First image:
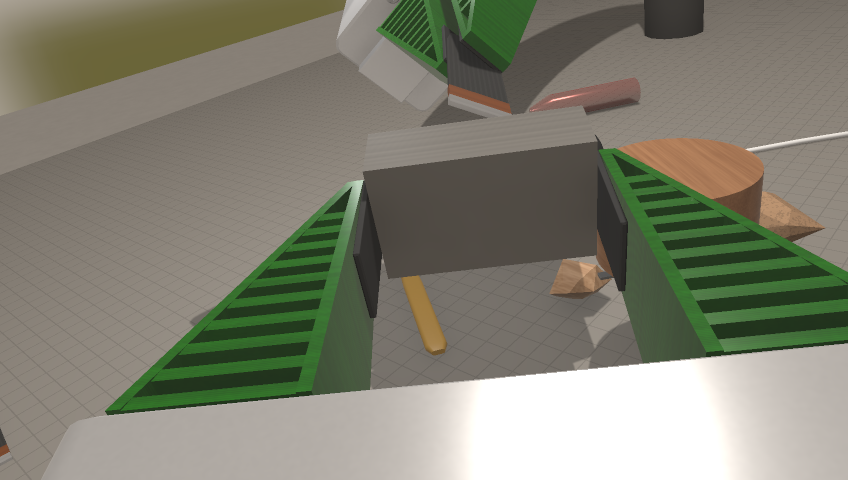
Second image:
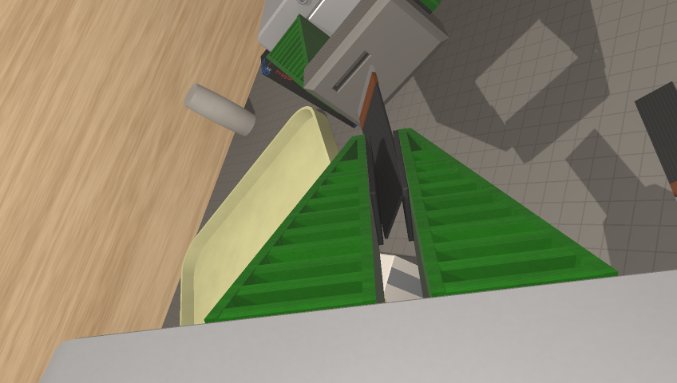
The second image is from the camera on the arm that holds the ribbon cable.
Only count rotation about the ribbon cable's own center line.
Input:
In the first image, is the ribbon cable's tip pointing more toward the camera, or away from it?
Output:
Toward
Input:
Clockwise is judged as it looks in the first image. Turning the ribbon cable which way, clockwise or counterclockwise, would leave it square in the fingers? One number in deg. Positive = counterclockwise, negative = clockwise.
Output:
-21
